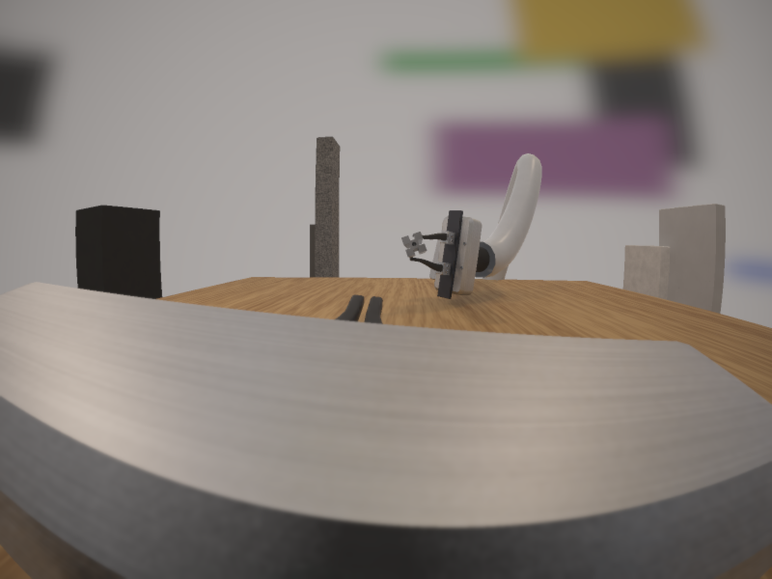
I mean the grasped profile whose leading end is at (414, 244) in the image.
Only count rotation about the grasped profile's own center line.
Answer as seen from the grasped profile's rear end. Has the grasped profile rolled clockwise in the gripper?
yes

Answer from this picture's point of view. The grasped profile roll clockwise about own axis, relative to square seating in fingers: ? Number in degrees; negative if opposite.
-27

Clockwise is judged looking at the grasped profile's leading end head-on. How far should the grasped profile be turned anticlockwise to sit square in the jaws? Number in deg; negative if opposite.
-27
